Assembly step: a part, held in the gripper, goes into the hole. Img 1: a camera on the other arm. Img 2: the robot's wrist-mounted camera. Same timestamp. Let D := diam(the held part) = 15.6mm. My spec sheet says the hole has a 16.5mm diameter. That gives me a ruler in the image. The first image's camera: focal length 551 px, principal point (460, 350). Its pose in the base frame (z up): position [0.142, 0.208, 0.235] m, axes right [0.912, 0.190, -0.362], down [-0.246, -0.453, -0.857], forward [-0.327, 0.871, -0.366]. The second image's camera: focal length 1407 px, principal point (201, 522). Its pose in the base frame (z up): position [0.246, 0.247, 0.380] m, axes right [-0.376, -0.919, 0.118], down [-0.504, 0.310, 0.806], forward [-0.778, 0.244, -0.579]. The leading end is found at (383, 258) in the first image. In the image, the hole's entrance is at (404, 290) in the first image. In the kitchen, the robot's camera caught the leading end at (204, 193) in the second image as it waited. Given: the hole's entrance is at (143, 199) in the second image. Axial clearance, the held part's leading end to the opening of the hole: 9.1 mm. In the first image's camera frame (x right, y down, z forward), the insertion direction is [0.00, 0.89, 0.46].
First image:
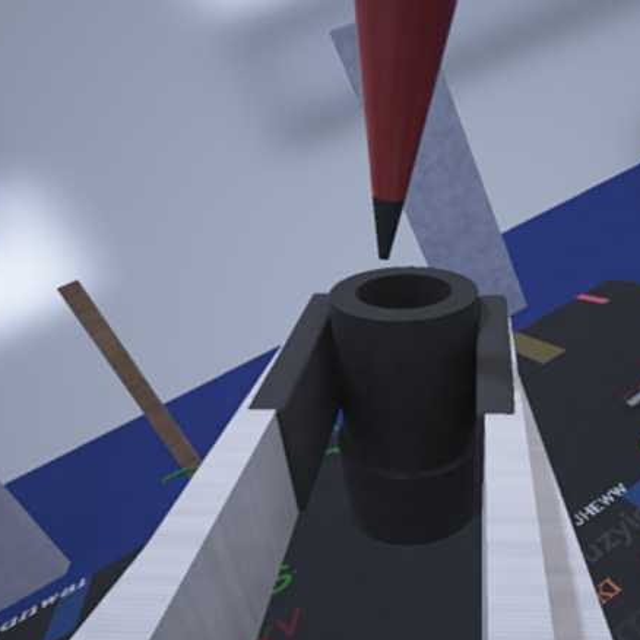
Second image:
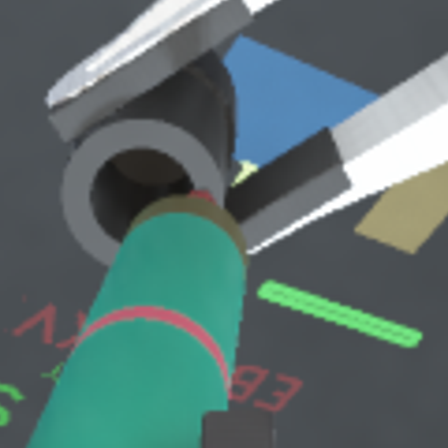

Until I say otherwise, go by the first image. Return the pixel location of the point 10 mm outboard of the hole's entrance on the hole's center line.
(401, 232)

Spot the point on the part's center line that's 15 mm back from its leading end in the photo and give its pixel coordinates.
(392, 151)

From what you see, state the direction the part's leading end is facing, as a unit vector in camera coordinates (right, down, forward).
[-0.15, 0.85, 0.50]

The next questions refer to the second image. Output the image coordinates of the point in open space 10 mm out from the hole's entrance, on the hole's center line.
(138, 224)

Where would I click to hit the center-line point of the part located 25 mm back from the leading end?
(191, 235)

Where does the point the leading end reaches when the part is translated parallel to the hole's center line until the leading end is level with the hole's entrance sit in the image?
(206, 171)

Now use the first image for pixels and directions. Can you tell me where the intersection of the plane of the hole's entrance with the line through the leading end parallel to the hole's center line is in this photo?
(387, 315)

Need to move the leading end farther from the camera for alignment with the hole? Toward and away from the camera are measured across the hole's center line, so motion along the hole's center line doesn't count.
Yes

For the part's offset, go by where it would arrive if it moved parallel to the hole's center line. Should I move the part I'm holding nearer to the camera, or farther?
I should move it farther.

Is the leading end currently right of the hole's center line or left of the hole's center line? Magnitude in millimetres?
2.9 mm left

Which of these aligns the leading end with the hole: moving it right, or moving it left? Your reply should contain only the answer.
Right

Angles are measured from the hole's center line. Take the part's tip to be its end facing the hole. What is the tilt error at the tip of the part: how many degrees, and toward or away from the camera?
4° away from the camera

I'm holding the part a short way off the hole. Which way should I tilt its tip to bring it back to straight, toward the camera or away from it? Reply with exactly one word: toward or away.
toward

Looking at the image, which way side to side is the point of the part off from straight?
Left

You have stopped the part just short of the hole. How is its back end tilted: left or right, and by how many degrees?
Right, 8°

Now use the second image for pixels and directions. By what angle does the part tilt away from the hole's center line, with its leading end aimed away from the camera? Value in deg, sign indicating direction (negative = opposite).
8

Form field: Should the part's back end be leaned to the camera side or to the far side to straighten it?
The back end should be leaned 8° to the far side.
